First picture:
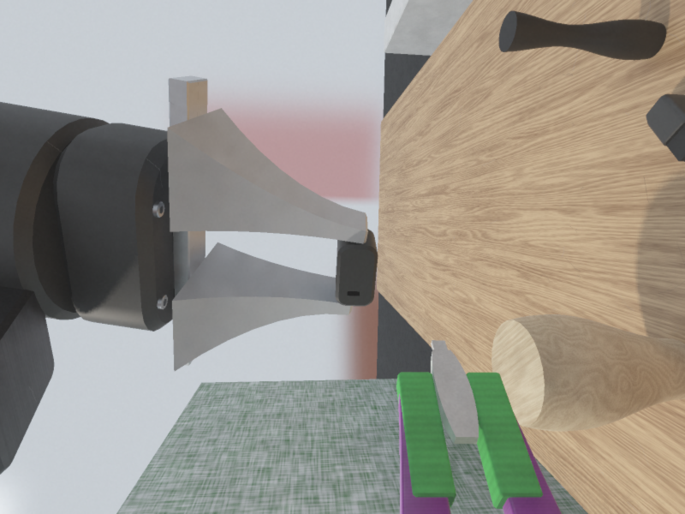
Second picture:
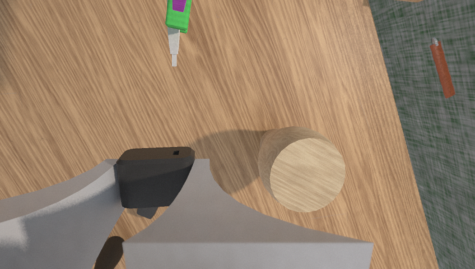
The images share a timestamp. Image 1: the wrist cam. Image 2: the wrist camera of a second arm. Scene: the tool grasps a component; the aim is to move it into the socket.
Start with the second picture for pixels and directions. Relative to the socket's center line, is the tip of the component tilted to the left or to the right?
Left
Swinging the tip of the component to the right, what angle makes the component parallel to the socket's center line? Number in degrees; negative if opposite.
3
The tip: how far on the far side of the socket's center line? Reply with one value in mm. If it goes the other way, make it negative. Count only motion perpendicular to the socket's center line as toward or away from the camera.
24
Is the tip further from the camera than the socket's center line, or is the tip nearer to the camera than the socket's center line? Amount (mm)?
24 mm further
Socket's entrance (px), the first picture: [353, 293]
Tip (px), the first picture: [437, 342]
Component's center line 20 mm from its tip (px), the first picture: [453, 397]
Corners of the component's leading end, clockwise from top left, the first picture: [431, 340], [444, 340], [444, 344], [430, 343]
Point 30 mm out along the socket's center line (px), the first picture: [356, 349]
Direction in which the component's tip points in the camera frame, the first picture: [0.00, -0.48, 0.88]
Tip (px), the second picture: [174, 66]
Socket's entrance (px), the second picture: [176, 152]
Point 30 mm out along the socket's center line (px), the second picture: [169, 58]
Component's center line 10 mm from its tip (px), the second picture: [174, 38]
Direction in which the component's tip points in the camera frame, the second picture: [-0.05, 0.96, 0.28]
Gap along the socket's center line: 27 mm
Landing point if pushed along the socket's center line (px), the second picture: [178, 133]
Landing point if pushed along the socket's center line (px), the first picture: [421, 293]
